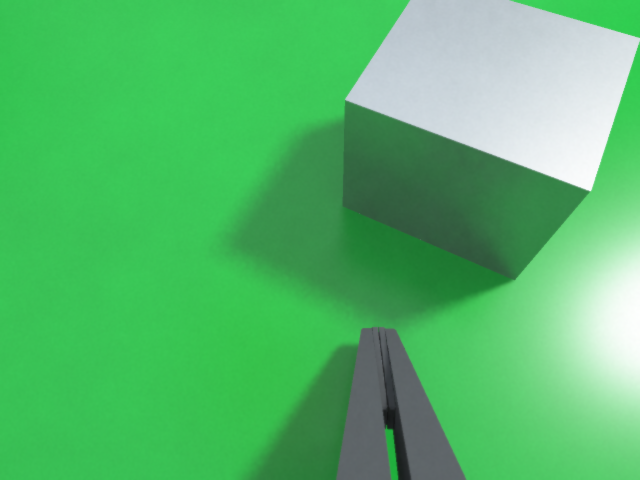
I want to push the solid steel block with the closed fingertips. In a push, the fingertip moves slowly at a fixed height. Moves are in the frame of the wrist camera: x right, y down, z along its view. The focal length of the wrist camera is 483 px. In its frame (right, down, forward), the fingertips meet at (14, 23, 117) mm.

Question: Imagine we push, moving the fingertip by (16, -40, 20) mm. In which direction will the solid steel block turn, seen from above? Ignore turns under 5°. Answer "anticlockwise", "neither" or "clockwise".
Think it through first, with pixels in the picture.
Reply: The push goes from (377, 336) to (426, 182).
In the picture, it goes mostly up.
The center of mass is at (471, 133). Projected to the push's height, it's at (457, 172).
The push's line passes left of the center of mass.
Pushing up, left of the center of mass, turns it clockwise.
Answer: clockwise

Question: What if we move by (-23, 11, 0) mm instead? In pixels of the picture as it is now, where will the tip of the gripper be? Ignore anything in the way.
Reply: (284, 381)
